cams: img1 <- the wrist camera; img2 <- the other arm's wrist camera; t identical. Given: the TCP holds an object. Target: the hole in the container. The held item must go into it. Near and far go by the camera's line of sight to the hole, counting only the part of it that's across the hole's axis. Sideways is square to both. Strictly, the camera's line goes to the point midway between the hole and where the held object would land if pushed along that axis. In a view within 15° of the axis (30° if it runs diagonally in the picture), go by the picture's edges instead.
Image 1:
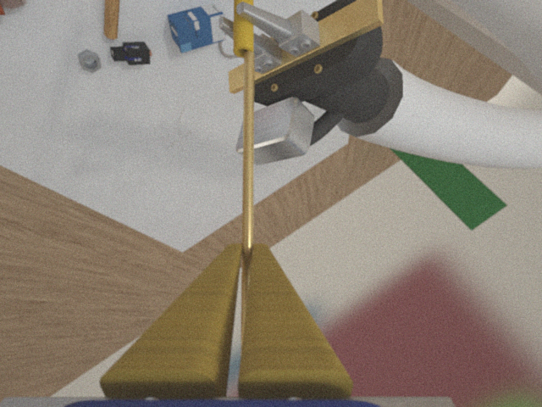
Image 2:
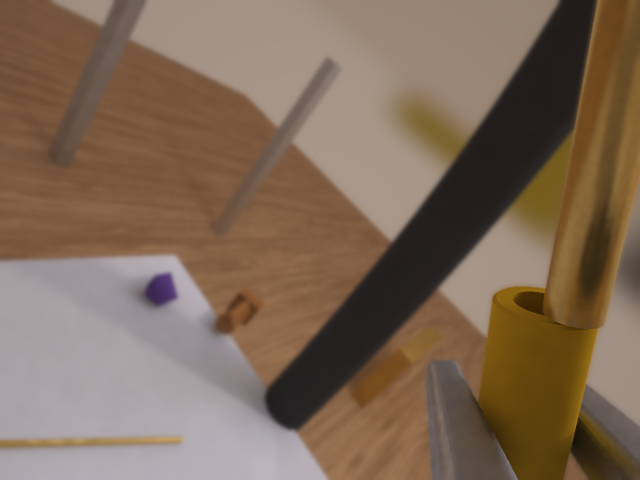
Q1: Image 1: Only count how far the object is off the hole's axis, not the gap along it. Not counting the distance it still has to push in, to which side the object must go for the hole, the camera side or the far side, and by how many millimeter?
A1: To the camera side, 1.3 mm.
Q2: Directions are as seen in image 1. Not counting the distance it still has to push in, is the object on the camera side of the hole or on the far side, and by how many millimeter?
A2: On the far side, 1.3 mm.
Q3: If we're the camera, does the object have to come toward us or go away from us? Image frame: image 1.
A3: toward us
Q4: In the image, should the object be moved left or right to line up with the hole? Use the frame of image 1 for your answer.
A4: Left
